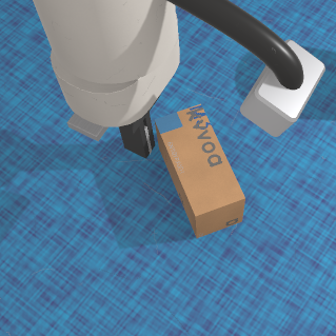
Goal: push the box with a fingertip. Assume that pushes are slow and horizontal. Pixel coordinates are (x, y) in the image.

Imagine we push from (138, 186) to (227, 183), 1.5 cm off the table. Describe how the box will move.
It slides, and turns counterclockwise by about 40° (seen from above).
